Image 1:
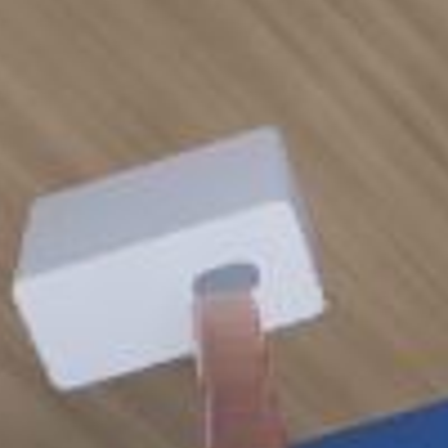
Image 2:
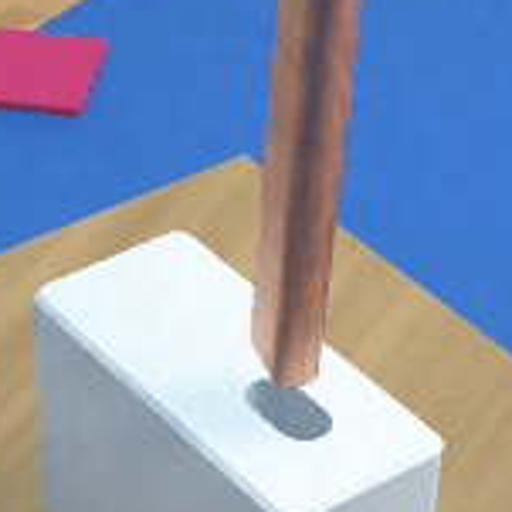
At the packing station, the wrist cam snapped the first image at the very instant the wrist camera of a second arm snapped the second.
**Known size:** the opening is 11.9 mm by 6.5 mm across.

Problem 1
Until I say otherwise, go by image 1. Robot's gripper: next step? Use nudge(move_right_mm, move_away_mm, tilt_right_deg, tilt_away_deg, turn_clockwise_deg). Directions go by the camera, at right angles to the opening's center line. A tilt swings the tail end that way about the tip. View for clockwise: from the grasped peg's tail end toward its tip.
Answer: nudge(0.5, -0.7, -3, 1, -17)
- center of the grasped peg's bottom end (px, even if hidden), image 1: (224, 306)
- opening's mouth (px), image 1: (225, 282)
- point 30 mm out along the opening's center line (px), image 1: (231, 377)
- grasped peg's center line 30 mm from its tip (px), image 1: (239, 404)
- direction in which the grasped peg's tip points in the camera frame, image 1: [-0.10, -0.45, 0.89]
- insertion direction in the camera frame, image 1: [-0.05, -0.47, 0.88]
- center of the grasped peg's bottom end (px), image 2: (283, 357)
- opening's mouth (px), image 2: (288, 408)
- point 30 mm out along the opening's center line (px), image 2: (301, 185)
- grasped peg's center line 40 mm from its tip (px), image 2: (314, 48)
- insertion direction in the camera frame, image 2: [-0.01, 0.78, 0.63]
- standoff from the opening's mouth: 7 mm
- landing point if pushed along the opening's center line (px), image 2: (280, 407)
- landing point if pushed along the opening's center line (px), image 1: (223, 286)
